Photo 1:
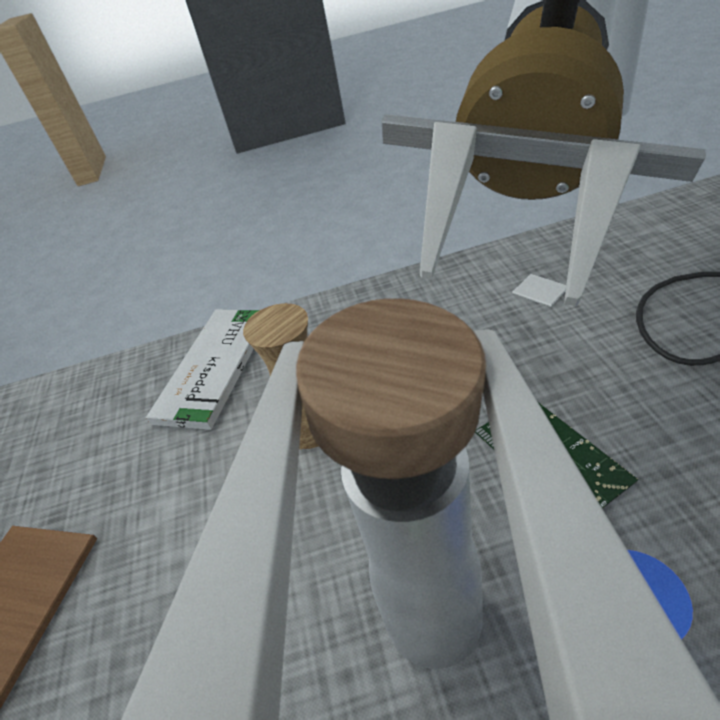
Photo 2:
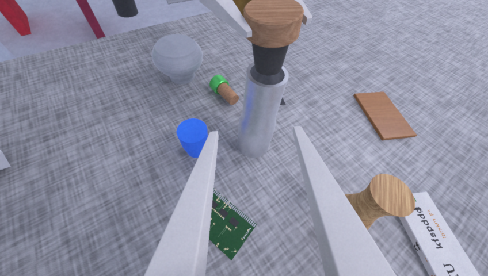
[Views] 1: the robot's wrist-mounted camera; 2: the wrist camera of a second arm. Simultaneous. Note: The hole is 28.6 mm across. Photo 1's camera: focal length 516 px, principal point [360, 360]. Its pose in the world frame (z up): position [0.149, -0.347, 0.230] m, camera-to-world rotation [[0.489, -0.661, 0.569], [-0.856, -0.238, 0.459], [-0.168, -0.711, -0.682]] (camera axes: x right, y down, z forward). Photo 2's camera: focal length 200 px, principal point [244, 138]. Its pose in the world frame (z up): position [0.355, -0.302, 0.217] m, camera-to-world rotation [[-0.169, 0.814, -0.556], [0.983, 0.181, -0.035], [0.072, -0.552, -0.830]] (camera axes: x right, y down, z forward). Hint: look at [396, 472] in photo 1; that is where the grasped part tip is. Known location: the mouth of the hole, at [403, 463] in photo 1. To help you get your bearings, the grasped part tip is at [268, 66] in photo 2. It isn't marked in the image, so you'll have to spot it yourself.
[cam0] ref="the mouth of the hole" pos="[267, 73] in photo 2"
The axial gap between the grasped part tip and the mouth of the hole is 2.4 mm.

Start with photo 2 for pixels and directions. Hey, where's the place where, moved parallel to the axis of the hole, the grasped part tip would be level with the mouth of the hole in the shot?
[267, 69]

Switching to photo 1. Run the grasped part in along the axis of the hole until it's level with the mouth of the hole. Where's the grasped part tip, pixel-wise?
[397, 477]

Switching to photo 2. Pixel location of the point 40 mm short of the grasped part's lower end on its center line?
[272, 15]

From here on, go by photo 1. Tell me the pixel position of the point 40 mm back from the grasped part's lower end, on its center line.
[390, 370]

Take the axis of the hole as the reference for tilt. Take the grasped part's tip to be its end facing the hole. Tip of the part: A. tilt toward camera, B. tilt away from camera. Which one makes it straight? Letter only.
A

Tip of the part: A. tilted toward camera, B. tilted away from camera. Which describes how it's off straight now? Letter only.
B

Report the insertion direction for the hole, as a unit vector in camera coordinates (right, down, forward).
[0.17, 0.71, 0.68]

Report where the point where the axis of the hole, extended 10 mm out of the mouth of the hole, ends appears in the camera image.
[399, 441]

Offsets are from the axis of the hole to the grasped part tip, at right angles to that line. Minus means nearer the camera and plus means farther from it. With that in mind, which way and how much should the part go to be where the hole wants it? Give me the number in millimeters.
+4.1 mm

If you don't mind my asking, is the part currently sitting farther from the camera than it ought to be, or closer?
closer

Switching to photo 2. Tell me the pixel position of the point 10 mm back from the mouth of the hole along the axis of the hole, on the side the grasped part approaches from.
[269, 62]

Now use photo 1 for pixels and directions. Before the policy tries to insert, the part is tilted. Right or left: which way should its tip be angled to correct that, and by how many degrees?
Right, 5 degrees

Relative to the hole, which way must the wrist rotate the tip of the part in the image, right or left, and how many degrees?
Right, 5 degrees

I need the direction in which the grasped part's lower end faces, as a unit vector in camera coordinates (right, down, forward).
[0.08, 0.69, 0.72]

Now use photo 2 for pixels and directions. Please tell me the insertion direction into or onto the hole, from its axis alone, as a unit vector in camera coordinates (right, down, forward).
[-0.07, 0.55, 0.83]
